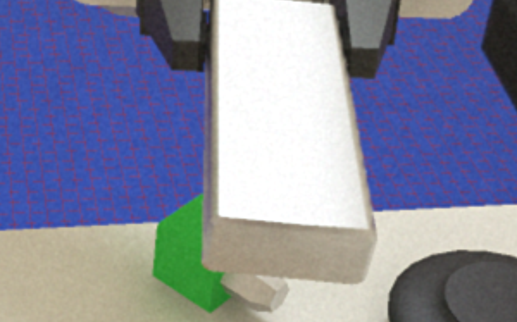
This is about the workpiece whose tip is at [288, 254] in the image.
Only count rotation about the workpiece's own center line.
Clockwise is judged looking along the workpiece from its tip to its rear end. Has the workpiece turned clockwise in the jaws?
Yes
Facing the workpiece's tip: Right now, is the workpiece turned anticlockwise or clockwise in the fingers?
Clockwise
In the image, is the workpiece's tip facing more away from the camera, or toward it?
Toward
